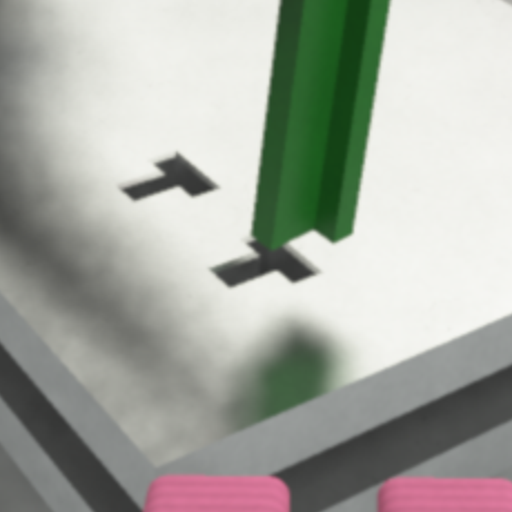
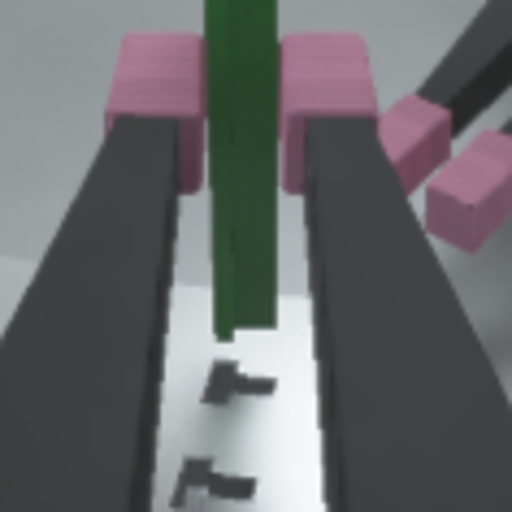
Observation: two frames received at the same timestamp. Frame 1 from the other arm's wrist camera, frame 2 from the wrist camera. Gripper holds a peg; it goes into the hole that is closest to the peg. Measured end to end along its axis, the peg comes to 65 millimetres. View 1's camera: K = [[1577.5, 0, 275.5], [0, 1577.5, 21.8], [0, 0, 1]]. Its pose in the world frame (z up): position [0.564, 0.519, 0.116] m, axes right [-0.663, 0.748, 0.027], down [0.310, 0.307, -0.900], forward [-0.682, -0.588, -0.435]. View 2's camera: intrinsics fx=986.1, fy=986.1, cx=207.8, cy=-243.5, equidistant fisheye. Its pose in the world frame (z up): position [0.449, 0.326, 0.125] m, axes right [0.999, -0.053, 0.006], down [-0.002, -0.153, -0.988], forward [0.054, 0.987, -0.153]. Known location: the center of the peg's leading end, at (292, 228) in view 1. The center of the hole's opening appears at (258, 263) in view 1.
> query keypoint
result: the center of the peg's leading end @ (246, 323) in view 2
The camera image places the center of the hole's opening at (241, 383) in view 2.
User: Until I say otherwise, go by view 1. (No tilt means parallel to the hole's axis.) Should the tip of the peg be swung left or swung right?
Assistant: It should be swung right.
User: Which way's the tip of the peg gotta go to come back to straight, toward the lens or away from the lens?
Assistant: Toward
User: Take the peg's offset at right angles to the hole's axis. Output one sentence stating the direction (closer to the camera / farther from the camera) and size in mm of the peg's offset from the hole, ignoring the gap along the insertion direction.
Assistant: The peg is 4.1 mm closer to the camera.
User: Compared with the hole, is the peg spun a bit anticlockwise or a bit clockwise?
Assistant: anticlockwise
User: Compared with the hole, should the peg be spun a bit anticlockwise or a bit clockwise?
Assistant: clockwise
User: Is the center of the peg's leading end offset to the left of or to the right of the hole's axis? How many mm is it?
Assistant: right, 3.4 mm
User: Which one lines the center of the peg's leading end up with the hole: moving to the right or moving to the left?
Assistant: left
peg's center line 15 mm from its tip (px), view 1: (310, 100)
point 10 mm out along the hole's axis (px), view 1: (260, 182)
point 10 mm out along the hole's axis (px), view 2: (243, 333)
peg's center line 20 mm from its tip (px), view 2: (244, 205)
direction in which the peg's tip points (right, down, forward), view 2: [0.03, 1.00, 0.07]
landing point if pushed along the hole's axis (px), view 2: (245, 359)
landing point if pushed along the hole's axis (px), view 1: (290, 287)
